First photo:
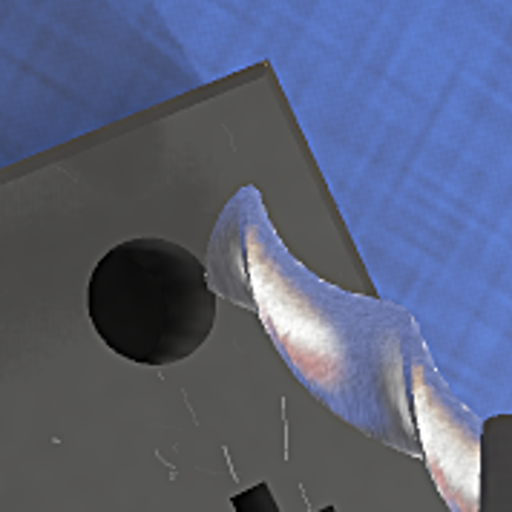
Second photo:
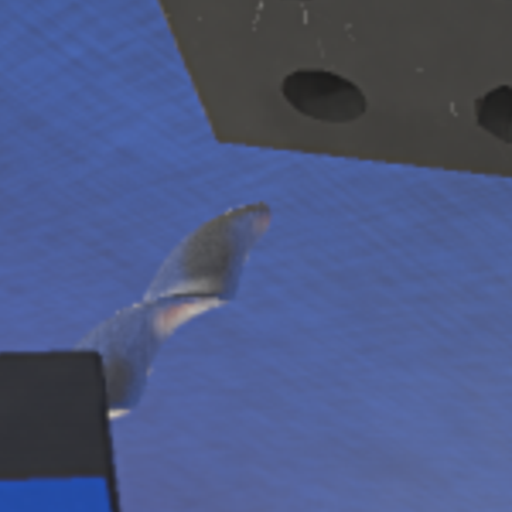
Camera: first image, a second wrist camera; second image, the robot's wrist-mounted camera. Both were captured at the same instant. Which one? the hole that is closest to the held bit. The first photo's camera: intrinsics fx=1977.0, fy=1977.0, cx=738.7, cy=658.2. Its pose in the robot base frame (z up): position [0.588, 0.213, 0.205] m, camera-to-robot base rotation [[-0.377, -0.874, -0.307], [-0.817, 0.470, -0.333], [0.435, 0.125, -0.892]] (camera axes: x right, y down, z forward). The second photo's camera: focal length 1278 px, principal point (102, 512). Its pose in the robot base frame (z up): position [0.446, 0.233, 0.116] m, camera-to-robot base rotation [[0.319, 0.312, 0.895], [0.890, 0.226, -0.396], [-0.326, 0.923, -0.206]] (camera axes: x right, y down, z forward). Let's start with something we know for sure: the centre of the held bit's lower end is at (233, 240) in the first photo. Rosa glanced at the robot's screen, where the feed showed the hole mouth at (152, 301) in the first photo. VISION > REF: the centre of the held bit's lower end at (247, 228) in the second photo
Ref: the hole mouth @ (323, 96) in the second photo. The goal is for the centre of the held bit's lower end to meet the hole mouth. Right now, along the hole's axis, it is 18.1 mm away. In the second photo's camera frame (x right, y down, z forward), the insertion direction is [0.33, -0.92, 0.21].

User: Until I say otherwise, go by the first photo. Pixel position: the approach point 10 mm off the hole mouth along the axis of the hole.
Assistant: (173, 297)
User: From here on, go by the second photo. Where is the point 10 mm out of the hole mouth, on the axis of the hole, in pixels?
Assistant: (300, 166)
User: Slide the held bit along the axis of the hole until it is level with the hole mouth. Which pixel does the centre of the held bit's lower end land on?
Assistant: (290, 104)
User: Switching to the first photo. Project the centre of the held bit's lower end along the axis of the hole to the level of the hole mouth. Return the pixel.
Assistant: (190, 253)
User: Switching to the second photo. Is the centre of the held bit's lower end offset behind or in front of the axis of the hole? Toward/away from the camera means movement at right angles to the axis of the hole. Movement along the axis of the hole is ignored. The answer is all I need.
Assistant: behind
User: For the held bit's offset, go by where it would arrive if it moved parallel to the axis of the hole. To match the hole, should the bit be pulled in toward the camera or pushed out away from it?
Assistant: Pulled in
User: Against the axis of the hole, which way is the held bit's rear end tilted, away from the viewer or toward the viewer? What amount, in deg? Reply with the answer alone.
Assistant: toward, 30 degrees
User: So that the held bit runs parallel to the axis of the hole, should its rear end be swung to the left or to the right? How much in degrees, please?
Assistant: right, 15 degrees
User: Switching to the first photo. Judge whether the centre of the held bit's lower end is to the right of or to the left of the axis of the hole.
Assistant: right
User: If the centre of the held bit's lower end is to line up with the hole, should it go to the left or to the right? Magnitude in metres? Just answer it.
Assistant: left, 0.0034 m
